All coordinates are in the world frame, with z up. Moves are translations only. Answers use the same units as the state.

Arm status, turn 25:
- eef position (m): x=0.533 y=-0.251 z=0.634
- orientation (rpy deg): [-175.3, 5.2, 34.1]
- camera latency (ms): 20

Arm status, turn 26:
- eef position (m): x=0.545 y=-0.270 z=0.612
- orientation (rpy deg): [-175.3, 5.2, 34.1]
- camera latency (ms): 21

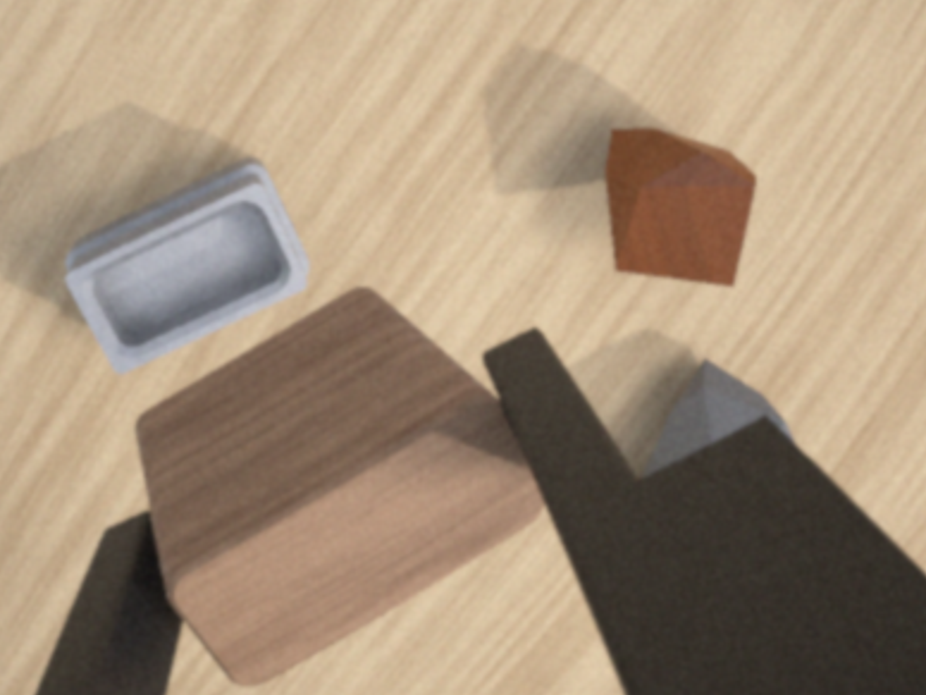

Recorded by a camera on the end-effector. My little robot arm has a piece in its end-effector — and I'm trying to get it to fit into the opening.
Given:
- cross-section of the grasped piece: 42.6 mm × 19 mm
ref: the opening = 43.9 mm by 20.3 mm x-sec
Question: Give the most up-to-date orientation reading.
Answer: [-175.3, 5.2, 34.1]

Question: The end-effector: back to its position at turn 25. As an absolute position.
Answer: x=0.533 y=-0.251 z=0.634
